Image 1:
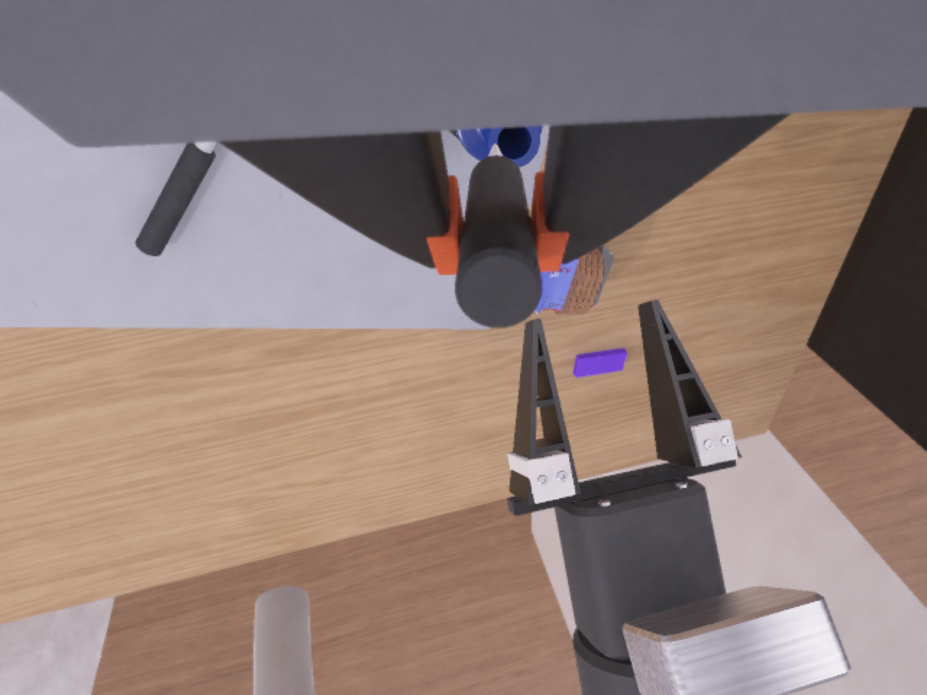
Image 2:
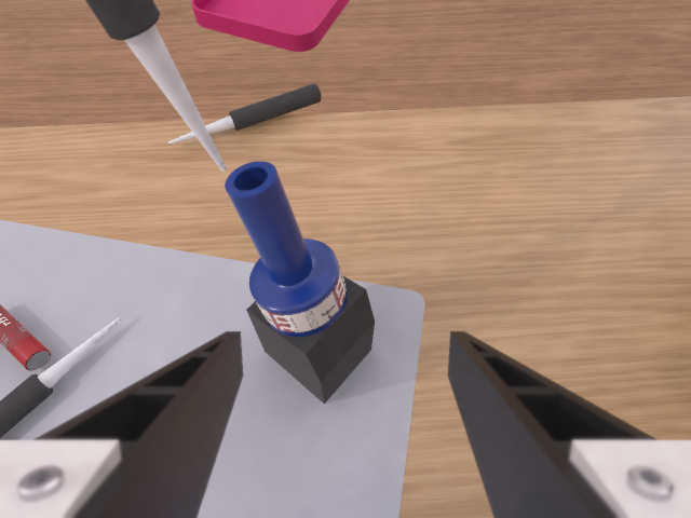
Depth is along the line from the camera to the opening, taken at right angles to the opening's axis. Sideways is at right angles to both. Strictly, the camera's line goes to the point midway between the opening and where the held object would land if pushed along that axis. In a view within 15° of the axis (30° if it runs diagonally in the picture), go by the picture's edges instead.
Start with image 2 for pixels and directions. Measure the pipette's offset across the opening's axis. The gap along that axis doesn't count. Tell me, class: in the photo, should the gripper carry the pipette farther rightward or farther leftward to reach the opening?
It should carry it farther rightward.

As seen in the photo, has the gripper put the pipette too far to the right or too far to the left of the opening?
It has put it too far to the left.

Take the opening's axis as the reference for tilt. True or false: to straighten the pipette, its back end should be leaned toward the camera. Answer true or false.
true

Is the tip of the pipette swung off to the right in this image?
Yes.

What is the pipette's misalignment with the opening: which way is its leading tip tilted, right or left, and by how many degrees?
Right, 5 degrees

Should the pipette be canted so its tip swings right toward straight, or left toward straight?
Left
